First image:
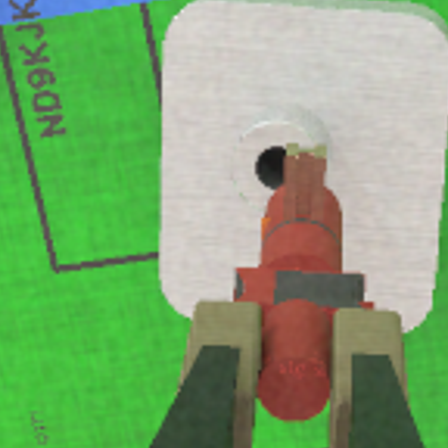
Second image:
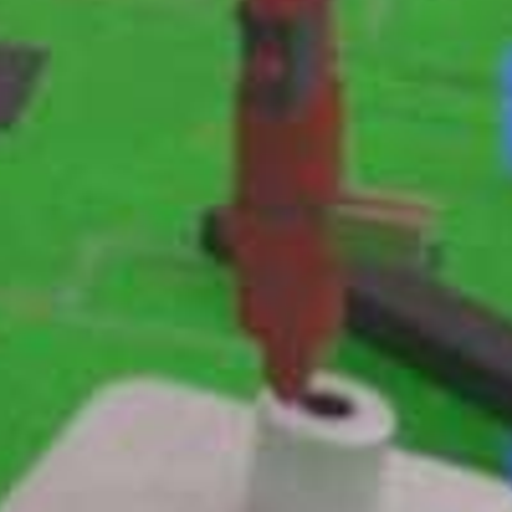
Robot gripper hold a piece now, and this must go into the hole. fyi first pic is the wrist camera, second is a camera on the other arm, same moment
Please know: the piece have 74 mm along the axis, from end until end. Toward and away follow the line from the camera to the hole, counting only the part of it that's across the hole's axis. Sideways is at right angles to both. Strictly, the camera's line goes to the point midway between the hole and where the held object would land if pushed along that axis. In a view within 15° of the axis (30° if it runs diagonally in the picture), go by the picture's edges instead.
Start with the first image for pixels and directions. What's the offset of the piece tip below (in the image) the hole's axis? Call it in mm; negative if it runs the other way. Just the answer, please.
3.8
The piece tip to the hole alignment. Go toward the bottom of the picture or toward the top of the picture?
Up
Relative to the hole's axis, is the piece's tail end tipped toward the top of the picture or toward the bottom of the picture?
Down
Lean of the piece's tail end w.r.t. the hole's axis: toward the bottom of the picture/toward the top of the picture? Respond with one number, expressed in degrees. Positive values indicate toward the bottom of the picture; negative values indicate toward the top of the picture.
6
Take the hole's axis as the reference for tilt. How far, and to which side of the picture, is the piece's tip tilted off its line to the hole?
4° to the left
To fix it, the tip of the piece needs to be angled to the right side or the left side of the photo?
It needs to be angled to the right side.
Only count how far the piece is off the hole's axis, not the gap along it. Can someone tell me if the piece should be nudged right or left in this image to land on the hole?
It should be nudged left.
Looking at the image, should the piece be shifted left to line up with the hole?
Yes
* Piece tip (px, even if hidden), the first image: [304, 193]
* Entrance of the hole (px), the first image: [277, 168]
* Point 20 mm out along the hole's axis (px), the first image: [263, 195]
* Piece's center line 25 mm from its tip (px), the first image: [301, 247]
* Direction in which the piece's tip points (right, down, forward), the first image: [0.00, -0.46, 0.89]
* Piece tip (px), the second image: [287, 401]
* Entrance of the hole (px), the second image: [326, 405]
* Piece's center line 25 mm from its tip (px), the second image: [288, 223]
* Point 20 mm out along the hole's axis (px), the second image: [348, 263]
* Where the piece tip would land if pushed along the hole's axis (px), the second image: [285, 414]
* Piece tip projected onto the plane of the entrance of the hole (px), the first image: [305, 190]
